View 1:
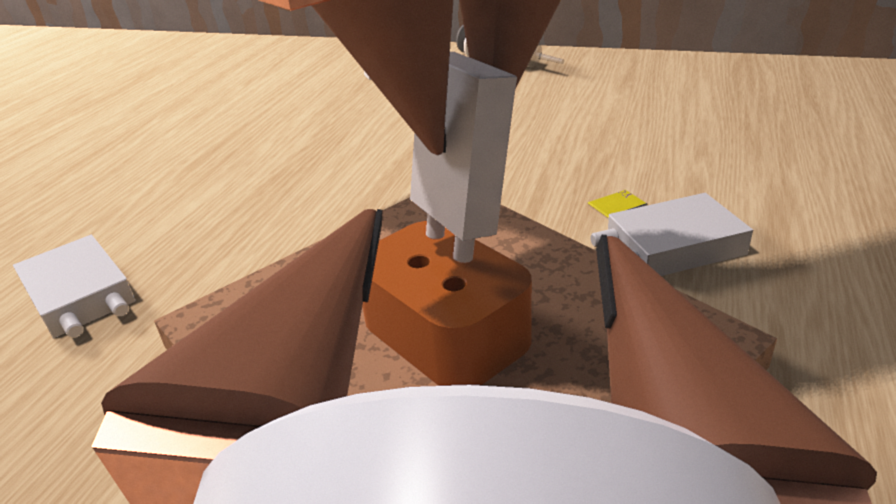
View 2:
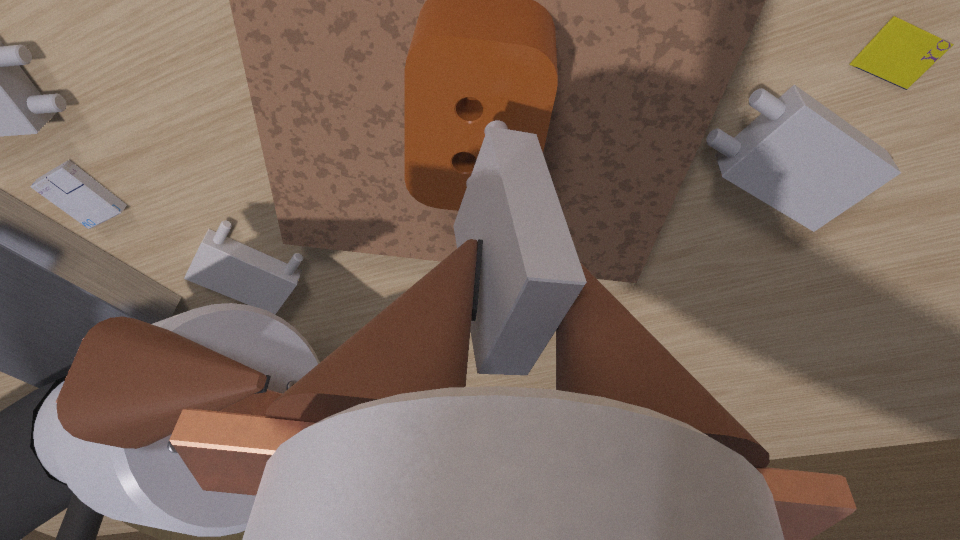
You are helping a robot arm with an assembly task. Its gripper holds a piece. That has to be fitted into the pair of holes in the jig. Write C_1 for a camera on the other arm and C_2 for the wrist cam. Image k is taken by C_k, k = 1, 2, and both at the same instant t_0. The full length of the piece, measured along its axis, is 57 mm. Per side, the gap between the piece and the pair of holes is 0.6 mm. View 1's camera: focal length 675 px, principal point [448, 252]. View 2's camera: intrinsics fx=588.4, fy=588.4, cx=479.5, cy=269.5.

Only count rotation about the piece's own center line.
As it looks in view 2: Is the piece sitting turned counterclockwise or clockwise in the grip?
Clockwise
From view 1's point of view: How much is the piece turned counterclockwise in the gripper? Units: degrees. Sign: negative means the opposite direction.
-11.0
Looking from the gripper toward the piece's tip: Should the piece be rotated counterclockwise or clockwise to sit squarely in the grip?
Counterclockwise
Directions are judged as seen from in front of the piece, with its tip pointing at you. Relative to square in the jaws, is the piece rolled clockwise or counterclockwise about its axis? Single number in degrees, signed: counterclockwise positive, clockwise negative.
11.0
